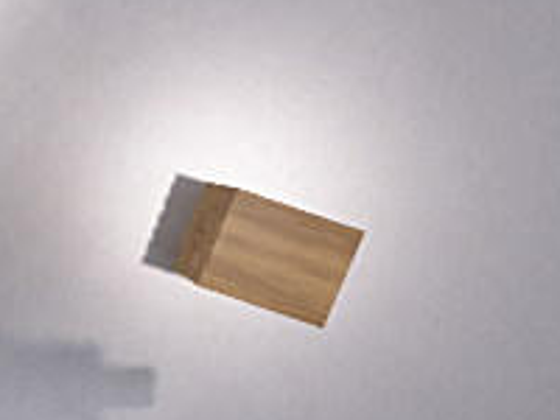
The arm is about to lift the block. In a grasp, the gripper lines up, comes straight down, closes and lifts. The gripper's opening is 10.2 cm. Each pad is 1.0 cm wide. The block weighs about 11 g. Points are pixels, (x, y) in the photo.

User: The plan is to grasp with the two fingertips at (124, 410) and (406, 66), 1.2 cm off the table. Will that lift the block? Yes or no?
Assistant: Yes
